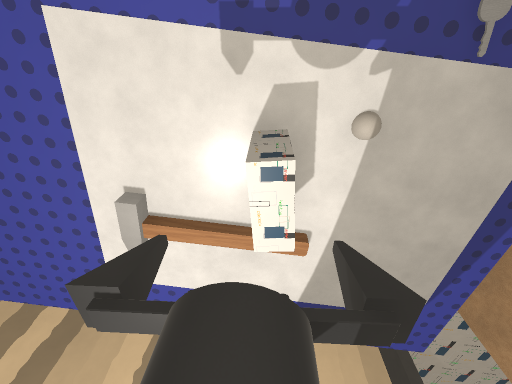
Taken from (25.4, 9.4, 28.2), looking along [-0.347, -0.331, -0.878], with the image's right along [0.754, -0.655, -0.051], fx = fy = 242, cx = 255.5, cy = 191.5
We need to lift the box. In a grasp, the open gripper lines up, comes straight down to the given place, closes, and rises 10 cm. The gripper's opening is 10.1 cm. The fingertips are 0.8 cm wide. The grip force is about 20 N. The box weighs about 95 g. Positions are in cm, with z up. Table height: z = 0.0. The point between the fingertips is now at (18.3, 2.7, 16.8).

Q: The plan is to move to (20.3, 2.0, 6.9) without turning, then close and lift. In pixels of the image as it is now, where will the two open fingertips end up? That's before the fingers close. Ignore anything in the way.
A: (225, 166) and (332, 169)

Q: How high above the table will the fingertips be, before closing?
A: 6.9 cm

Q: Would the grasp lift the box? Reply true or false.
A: true

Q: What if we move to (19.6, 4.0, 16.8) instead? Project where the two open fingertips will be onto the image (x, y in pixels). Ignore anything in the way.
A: (165, 214) and (341, 219)

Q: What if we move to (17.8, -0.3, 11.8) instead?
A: (213, 225) and (334, 229)

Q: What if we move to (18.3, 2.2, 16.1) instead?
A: (177, 236) and (334, 242)
